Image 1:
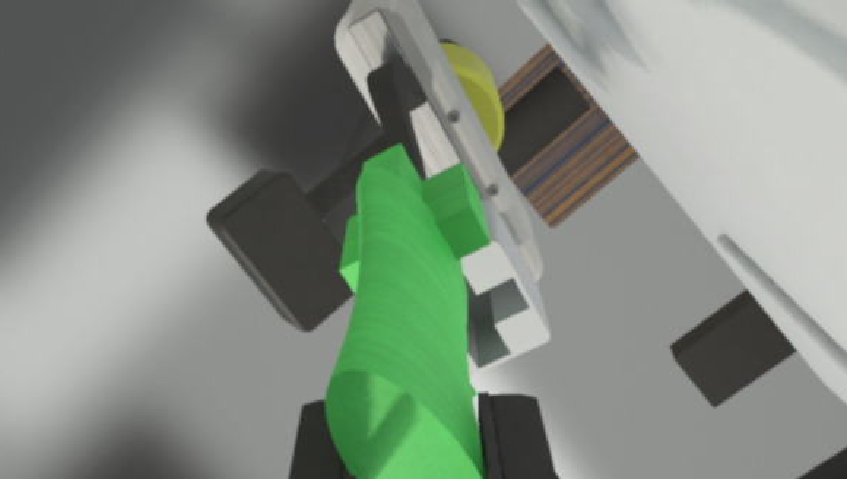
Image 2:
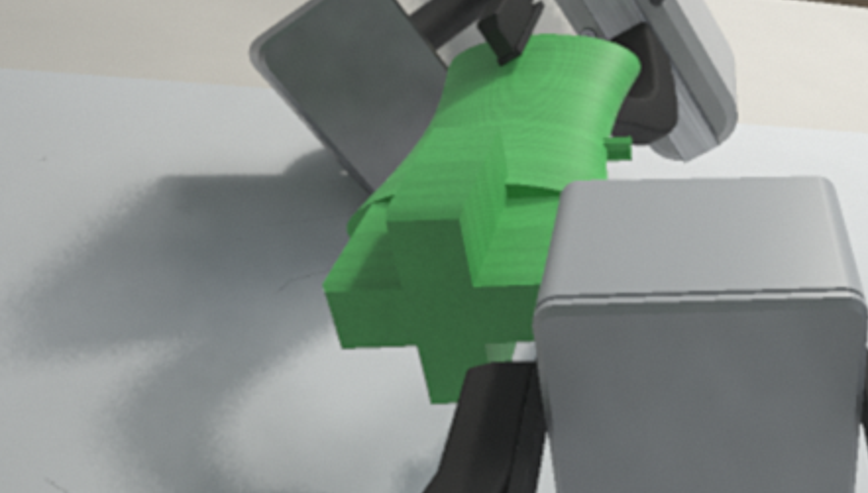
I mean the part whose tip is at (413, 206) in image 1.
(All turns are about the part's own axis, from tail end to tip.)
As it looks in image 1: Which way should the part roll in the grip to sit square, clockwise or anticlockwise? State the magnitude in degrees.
27° clockwise
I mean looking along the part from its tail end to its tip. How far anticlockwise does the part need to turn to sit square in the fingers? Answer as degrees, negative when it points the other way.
-27
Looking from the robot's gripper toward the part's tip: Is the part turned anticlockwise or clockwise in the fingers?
anticlockwise
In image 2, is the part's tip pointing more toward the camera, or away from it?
toward
